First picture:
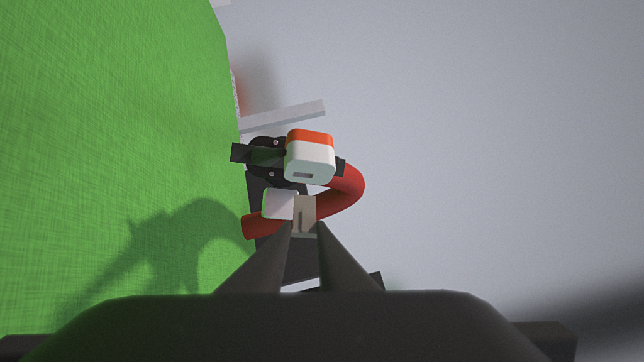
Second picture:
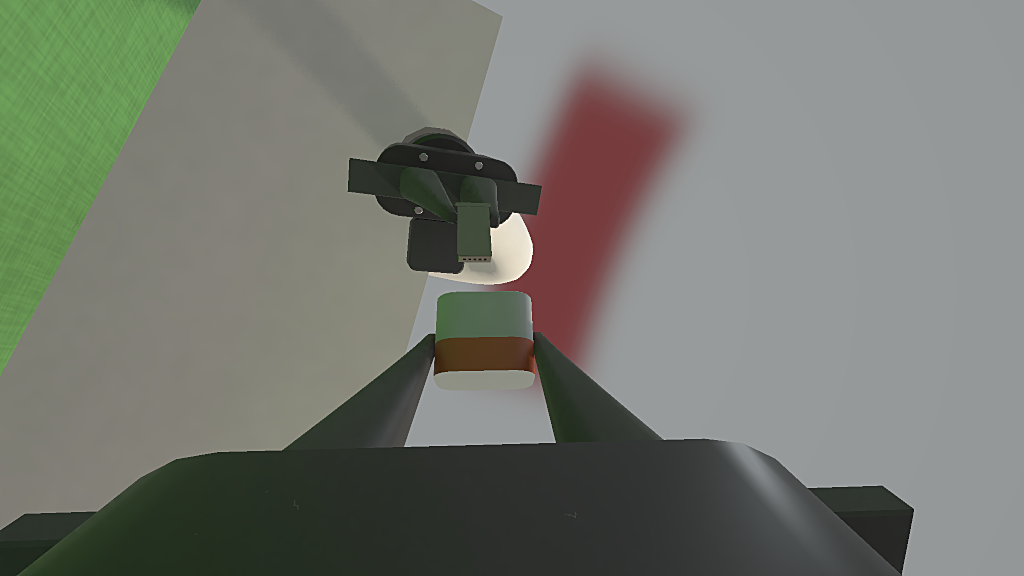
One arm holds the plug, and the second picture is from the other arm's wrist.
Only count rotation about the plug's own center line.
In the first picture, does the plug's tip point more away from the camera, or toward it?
Away

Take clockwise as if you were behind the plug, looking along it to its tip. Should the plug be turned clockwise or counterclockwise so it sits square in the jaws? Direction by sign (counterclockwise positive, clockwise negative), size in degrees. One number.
8
